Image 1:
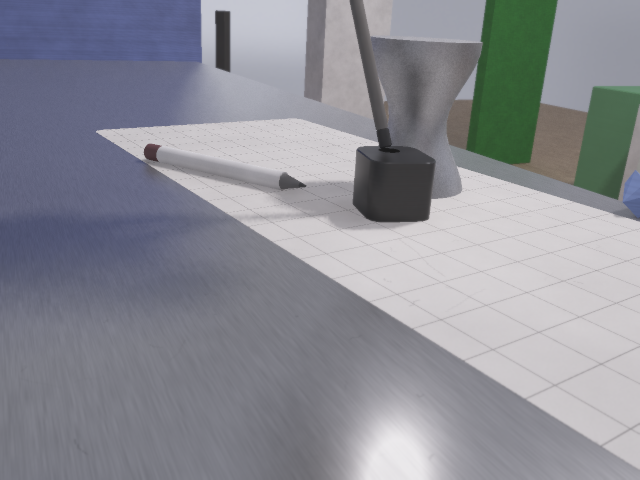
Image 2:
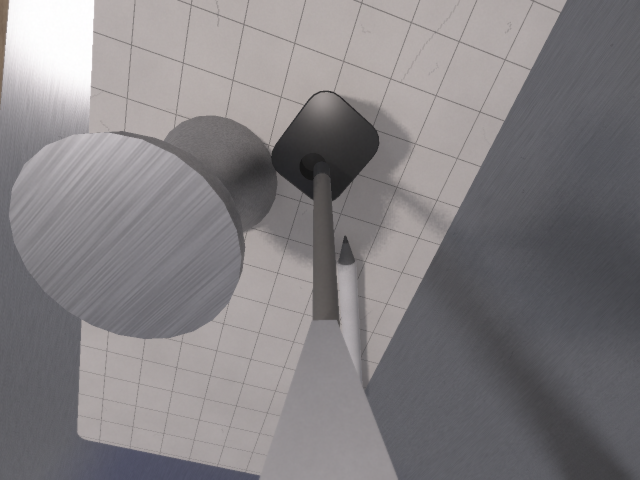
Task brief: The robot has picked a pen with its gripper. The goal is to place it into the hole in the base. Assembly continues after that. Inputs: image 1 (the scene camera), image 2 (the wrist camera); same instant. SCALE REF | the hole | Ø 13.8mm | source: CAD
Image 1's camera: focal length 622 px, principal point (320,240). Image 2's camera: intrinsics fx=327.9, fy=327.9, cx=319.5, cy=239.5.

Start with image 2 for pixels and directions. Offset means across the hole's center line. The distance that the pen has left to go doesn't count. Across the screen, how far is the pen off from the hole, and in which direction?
4.2 mm to the right
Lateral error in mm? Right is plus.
4.2 mm
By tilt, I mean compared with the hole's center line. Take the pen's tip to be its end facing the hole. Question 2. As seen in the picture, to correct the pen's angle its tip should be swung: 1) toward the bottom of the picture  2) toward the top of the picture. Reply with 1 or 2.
1
